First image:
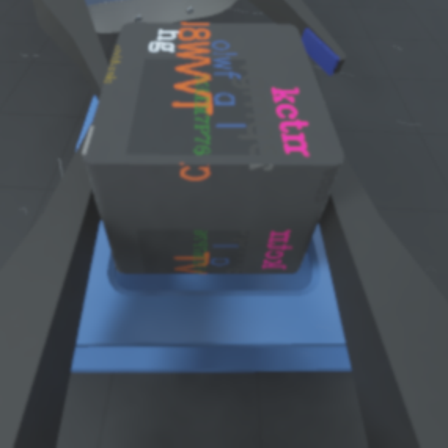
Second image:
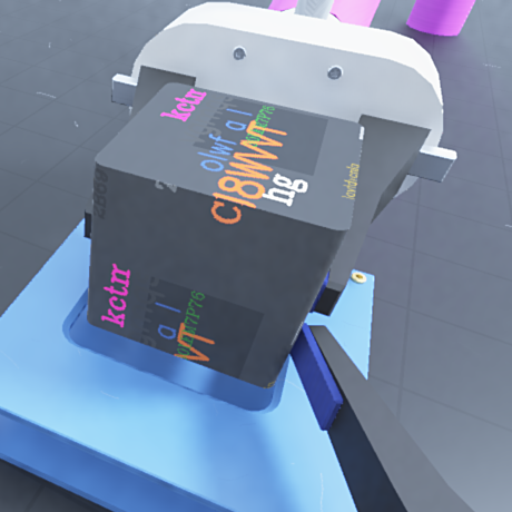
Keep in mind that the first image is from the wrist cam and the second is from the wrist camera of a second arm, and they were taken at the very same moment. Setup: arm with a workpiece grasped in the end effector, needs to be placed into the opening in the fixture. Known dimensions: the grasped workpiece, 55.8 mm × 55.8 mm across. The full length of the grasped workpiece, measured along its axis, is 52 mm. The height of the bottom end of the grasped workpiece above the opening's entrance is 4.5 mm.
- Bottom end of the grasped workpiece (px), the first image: (207, 191)
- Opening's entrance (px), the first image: (212, 196)
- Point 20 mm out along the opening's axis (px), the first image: (213, 161)
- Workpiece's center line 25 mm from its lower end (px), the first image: (208, 144)
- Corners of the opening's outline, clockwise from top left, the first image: (137, 131), (283, 132), (318, 288), (110, 288)
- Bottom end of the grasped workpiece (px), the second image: (200, 294)
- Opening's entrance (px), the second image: (191, 303)
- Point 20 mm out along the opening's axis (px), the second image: (203, 255)
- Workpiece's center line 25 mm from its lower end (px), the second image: (217, 230)
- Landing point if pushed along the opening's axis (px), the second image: (197, 304)
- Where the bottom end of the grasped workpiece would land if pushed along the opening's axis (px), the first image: (207, 198)

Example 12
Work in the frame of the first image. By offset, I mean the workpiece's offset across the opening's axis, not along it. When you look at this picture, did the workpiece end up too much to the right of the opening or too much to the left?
left

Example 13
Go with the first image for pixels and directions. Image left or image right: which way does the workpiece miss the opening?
Image left
